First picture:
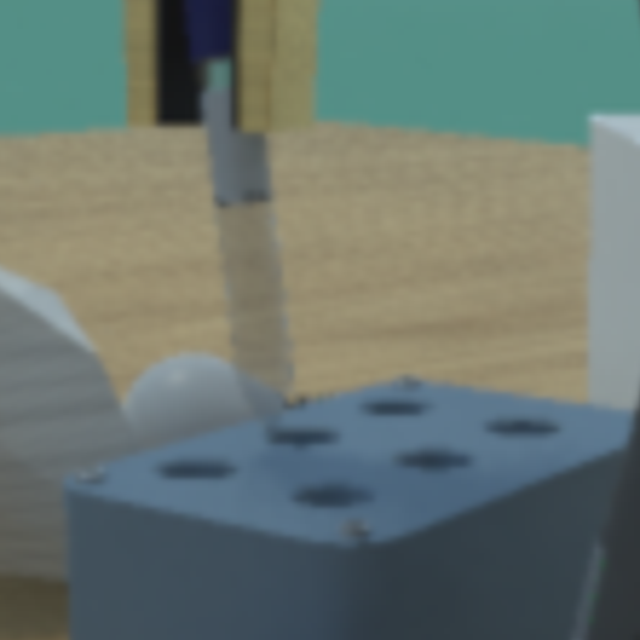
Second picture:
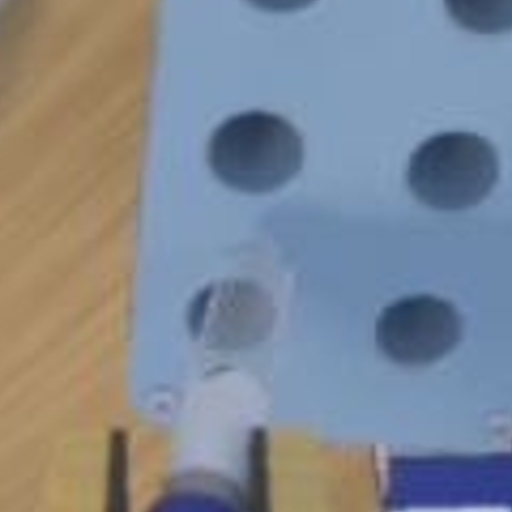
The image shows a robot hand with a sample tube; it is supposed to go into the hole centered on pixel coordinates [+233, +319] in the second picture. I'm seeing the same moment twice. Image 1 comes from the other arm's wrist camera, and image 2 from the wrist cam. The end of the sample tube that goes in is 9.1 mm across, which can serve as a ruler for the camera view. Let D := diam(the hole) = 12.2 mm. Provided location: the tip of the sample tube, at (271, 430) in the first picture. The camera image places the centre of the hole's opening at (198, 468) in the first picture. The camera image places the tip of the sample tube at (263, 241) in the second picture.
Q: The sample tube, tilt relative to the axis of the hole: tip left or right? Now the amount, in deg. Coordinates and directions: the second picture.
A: 9° right
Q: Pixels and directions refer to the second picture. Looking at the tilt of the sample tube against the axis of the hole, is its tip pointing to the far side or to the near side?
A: Far side
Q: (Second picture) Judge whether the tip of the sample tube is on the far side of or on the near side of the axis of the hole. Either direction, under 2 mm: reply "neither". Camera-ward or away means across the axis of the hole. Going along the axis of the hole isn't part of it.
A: Near side
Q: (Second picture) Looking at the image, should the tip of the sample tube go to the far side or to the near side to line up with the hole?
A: Far side
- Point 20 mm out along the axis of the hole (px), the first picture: (195, 339)
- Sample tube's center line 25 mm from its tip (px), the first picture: (252, 272)
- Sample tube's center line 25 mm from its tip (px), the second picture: (238, 348)
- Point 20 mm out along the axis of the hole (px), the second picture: (237, 413)
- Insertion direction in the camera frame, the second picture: [-0.09, -0.56, 0.82]
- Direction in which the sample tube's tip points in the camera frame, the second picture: [0.07, -0.51, 0.86]
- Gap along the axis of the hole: 3.2 mm
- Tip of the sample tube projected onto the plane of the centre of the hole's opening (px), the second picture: (262, 228)
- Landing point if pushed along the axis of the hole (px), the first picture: (271, 450)
